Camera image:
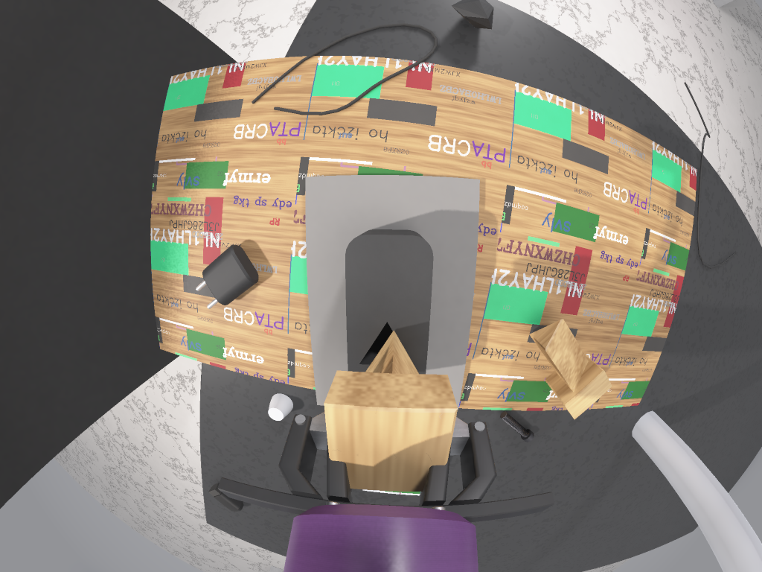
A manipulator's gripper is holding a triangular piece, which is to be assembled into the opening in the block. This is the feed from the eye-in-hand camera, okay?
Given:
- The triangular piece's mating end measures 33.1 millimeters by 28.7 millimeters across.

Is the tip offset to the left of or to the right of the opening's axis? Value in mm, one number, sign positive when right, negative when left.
4

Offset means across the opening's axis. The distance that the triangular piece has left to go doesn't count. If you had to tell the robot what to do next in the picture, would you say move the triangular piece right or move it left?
I'd say move it left.

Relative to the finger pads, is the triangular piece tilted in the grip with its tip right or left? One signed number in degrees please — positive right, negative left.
0.0

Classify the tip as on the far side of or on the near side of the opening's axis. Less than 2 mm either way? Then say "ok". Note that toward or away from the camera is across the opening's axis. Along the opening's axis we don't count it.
far side
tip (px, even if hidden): [392, 358]
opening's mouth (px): [386, 351]
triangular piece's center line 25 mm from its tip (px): [391, 379]
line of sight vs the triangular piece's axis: 26.4°
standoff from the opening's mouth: 1 mm
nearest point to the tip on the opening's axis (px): [386, 351]
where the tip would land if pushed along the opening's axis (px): [392, 358]
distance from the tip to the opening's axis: 6 mm
